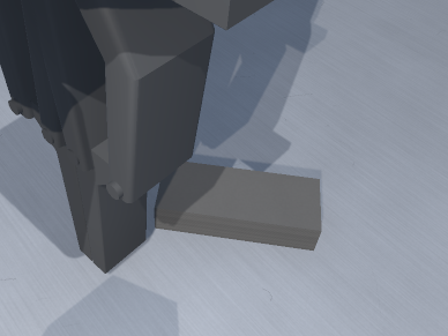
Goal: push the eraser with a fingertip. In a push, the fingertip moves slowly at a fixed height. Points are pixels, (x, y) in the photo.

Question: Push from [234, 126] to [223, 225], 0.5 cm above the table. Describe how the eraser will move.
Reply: It slides, and turns counterclockwise by about 50° (seen from above).
